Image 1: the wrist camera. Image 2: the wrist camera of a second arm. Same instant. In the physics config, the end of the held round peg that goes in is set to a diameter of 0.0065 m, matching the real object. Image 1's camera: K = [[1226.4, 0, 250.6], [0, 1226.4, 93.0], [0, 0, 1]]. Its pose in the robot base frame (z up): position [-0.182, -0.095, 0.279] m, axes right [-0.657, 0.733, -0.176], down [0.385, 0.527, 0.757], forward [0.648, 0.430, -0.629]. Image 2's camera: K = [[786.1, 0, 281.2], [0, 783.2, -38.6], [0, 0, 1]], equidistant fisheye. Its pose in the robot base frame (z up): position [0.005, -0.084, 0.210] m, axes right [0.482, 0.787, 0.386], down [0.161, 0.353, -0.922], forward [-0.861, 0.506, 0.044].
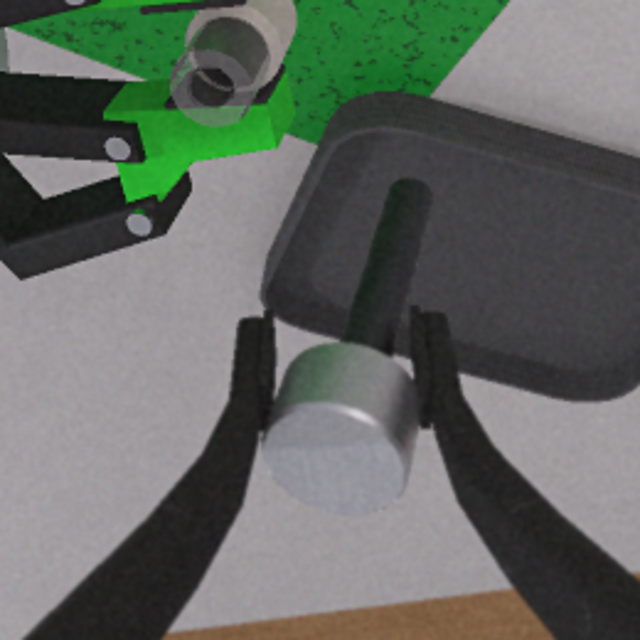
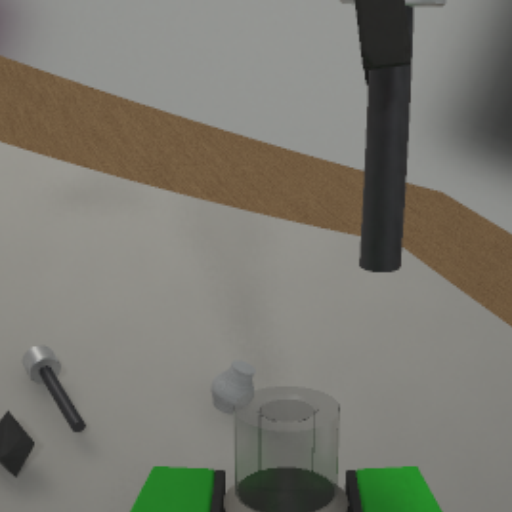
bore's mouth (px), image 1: (211, 88)
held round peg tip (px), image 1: (410, 197)
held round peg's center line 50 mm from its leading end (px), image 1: (335, 453)
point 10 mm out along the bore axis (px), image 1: (194, 120)
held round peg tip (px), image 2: (379, 265)
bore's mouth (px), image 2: (287, 407)
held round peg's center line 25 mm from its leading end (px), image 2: (388, 109)
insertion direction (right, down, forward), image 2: [-0.01, 0.99, -0.10]
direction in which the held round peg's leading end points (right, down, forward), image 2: [-0.03, 1.00, -0.04]
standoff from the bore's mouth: 10 mm
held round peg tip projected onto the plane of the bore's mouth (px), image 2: (377, 326)
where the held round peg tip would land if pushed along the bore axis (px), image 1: (417, 160)
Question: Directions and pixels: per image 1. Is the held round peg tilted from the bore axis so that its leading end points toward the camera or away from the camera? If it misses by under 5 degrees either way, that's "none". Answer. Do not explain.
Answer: none
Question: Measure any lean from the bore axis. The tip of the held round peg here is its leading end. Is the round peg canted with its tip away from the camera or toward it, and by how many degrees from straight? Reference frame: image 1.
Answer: Tip toward the camera, 2.9°
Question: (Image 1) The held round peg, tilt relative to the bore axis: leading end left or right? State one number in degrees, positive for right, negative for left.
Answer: 2.4
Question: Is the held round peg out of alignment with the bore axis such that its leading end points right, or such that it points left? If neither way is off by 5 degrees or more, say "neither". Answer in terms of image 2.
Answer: neither
